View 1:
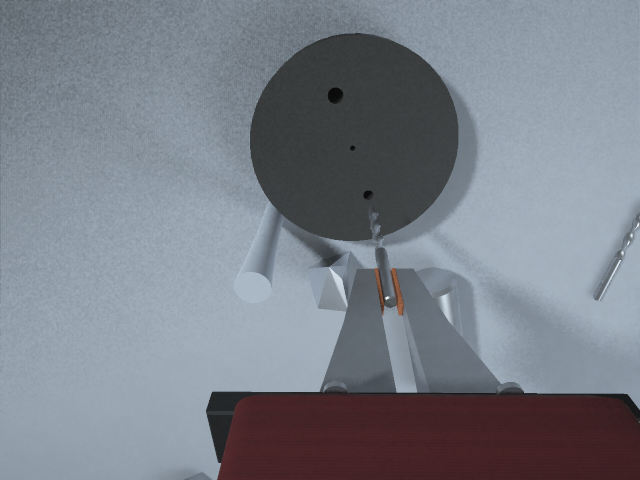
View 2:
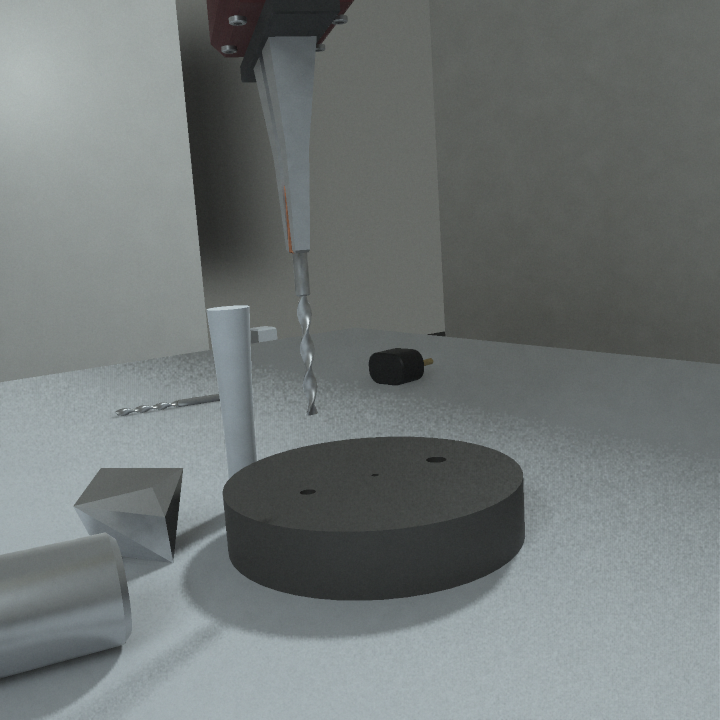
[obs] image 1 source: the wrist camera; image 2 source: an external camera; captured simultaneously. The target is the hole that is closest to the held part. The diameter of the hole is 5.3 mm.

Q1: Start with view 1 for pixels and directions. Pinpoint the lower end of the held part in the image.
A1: (372, 209)
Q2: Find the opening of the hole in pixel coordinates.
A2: (368, 195)
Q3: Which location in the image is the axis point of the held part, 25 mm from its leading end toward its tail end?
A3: (377, 235)
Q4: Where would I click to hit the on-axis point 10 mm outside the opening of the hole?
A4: (369, 202)
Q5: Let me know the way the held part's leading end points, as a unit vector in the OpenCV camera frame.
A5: [0.03, -0.48, 0.88]
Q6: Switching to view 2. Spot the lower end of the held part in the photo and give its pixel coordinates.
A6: (312, 414)
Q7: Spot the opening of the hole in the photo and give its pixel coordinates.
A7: (307, 492)
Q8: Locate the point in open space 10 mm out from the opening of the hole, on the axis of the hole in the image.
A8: (305, 462)
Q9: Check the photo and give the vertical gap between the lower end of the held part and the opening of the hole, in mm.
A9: 25.8
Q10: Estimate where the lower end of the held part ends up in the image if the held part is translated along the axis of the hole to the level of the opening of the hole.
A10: (318, 490)
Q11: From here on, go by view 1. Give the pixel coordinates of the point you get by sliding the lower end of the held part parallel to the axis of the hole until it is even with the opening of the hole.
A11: (368, 188)
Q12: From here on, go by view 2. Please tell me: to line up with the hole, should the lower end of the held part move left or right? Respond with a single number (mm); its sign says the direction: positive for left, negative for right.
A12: 3.4
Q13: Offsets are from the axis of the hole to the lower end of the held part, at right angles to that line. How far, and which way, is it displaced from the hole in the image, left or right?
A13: 3.4 mm right
